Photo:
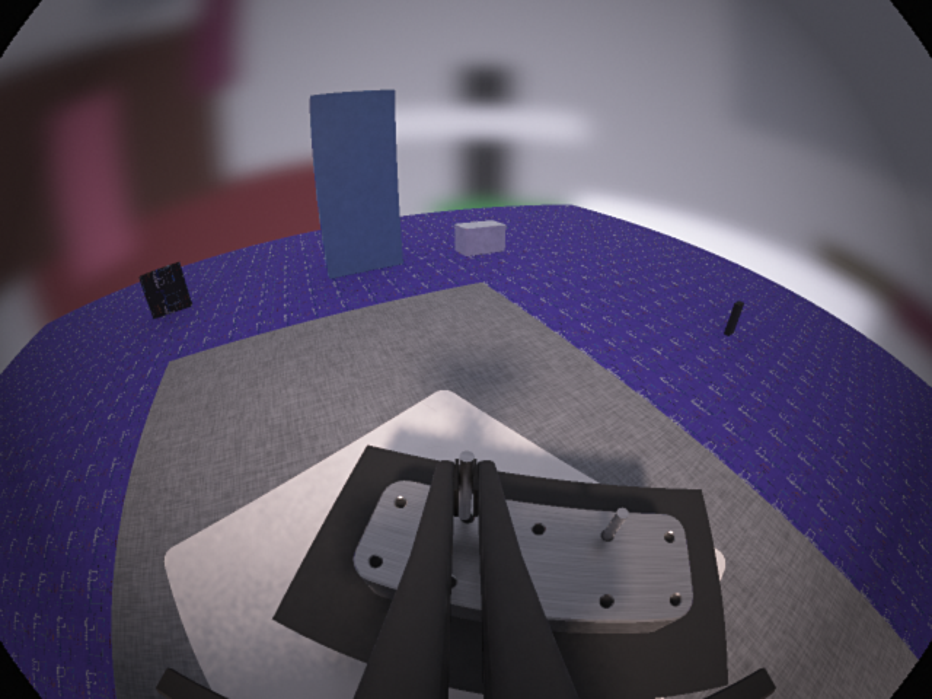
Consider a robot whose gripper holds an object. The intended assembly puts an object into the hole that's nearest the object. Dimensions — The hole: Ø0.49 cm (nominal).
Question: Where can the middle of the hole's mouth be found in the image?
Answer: (467, 517)

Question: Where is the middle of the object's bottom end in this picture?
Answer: (464, 514)

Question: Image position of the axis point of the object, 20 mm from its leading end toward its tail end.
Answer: (465, 484)

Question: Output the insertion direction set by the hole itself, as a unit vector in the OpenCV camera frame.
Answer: [0.00, 0.84, 0.55]

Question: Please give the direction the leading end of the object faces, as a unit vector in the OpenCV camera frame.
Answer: [-0.03, 0.86, 0.52]

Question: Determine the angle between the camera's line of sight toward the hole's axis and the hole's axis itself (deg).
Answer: 28.7

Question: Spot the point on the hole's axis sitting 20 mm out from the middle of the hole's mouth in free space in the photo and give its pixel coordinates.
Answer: (467, 490)

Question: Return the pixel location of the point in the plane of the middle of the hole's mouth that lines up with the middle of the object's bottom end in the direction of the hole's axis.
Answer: (464, 520)

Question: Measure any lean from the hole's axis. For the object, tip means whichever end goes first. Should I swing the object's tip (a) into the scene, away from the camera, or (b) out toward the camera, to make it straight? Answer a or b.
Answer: a

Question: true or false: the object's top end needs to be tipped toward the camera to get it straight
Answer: true

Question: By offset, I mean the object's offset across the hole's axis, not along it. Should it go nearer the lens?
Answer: No

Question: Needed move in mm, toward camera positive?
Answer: -1.1 mm
